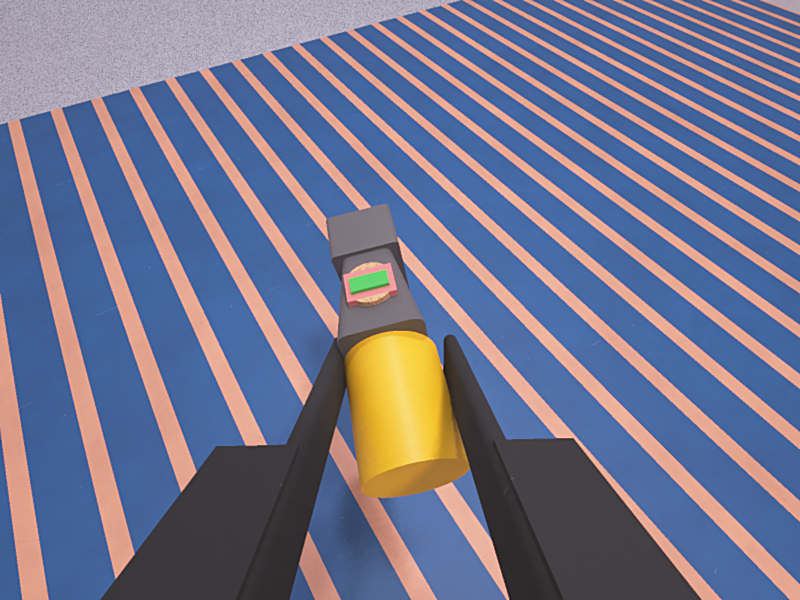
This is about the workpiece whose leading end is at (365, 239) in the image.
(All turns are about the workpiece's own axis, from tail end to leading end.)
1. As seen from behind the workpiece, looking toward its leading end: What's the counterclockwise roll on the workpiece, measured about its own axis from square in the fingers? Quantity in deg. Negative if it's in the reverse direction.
9

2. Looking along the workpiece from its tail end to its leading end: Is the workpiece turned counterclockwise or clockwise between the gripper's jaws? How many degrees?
counterclockwise, 9°

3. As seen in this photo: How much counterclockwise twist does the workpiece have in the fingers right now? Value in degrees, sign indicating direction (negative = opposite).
9

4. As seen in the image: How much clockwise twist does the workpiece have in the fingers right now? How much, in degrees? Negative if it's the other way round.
-9
